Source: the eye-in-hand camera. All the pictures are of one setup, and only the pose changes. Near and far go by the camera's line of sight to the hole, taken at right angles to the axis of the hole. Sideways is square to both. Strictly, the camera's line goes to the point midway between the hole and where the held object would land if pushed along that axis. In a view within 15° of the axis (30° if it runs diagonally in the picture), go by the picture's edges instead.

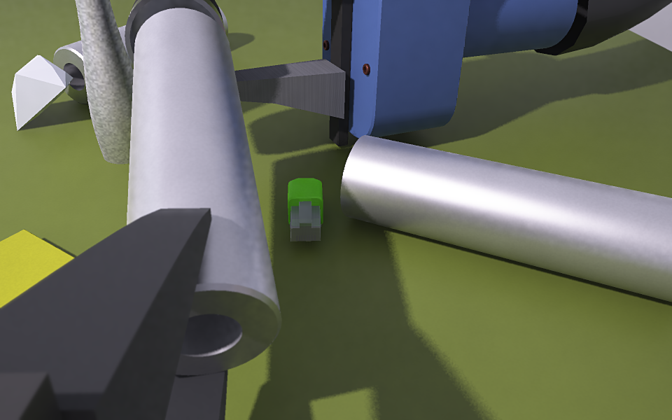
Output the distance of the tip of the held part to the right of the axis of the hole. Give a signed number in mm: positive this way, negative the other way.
2.6
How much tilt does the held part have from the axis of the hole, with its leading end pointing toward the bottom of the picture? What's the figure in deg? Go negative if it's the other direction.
-14
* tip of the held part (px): [183, 52]
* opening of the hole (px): [177, 42]

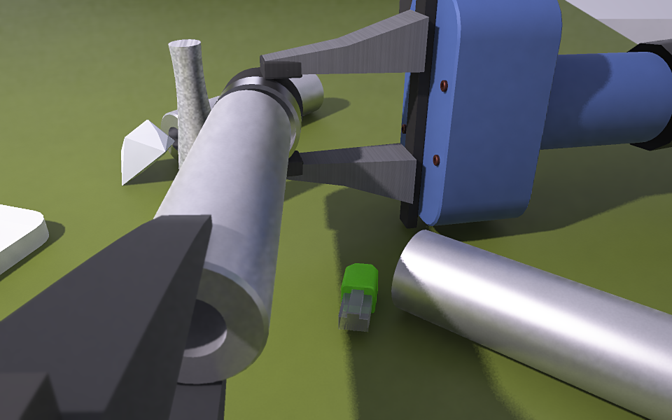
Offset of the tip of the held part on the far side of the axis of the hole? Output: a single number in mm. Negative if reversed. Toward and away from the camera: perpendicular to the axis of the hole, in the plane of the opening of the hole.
-1.3
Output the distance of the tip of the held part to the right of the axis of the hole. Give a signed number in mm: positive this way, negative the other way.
-1.8
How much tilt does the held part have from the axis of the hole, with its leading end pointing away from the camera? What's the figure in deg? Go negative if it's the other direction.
0
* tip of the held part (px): [249, 131]
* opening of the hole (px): [254, 129]

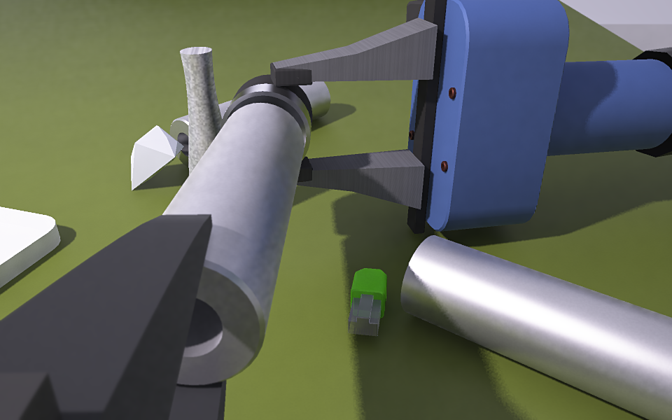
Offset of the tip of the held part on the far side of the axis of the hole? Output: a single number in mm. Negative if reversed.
0.0
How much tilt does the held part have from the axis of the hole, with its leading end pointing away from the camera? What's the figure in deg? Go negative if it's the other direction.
1
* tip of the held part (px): [262, 143]
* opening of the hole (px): [265, 135]

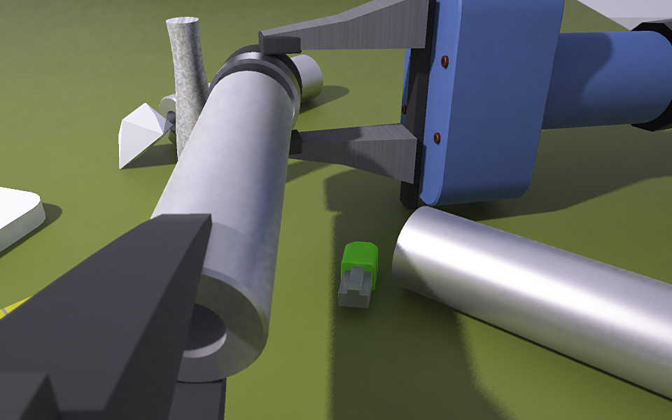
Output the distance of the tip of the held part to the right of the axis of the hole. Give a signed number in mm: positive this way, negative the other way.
0.0
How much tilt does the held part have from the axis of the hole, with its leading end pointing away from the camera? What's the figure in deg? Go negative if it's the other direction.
-4
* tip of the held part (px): [250, 112]
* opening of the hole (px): [253, 105]

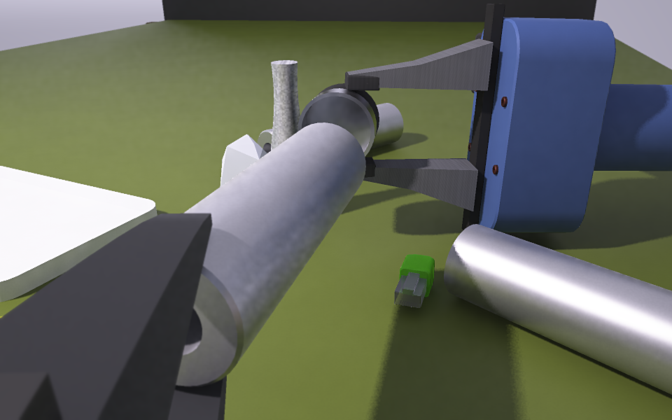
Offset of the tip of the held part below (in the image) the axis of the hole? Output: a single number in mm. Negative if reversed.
1.6
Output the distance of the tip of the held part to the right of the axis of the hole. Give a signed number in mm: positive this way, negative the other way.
3.5
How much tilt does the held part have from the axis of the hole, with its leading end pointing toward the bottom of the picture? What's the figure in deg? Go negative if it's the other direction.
0
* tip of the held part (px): [325, 163]
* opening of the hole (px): [335, 131]

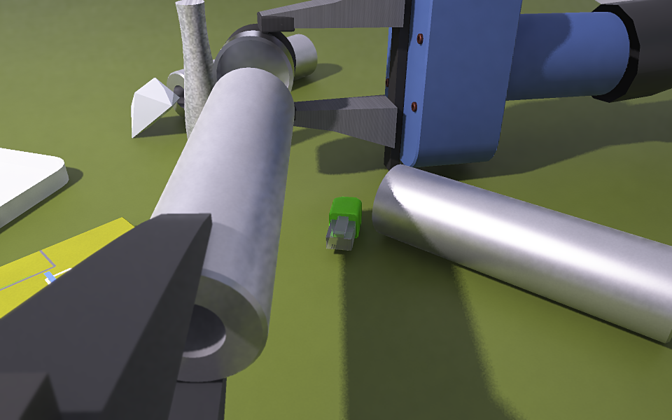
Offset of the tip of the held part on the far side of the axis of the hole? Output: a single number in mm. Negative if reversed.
-3.1
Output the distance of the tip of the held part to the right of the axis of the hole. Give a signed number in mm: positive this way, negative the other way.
4.6
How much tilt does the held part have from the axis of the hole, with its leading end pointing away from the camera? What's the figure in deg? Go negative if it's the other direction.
-3
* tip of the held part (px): [252, 109]
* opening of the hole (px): [253, 77]
